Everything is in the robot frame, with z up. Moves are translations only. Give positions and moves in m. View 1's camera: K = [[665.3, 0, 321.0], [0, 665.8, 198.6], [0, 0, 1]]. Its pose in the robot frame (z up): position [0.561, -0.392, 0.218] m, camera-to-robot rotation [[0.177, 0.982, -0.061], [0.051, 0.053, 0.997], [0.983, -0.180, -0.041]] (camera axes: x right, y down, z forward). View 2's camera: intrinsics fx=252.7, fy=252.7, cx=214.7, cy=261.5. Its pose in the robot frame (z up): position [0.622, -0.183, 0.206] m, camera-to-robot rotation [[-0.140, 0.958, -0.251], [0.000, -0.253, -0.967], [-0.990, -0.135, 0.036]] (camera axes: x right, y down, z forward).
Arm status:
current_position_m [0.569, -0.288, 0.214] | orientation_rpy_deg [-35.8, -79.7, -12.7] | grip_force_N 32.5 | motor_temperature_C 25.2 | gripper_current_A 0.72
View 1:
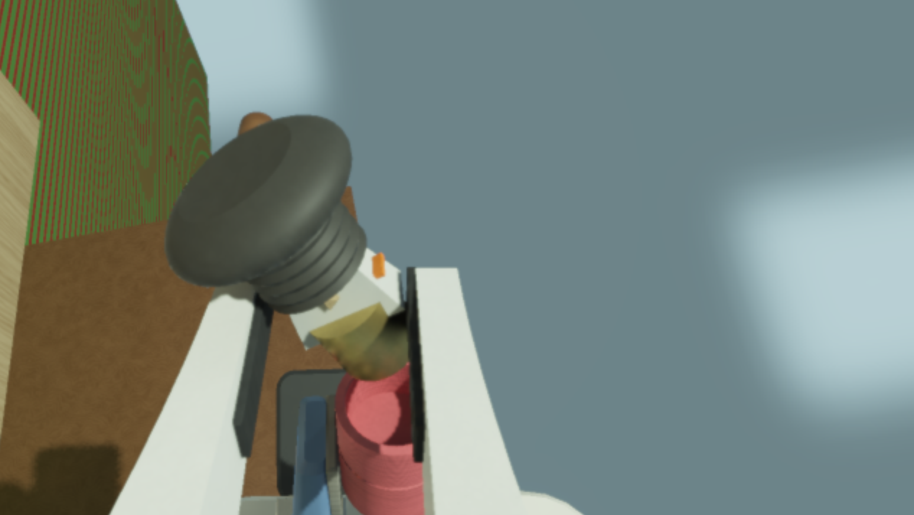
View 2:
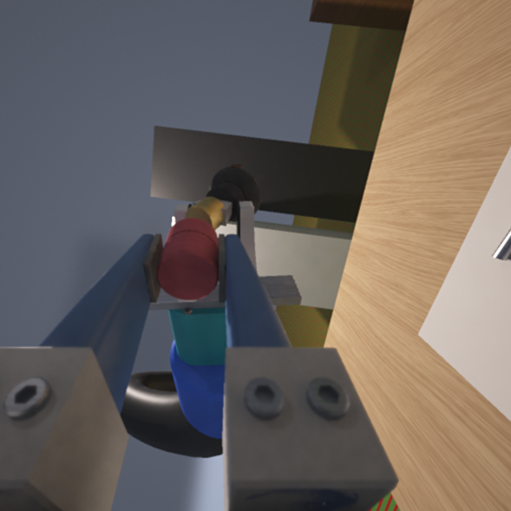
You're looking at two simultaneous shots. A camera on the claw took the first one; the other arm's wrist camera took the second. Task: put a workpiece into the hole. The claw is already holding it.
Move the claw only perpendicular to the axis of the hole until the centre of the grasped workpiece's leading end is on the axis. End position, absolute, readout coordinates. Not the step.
[0.571, -0.290, 0.215]
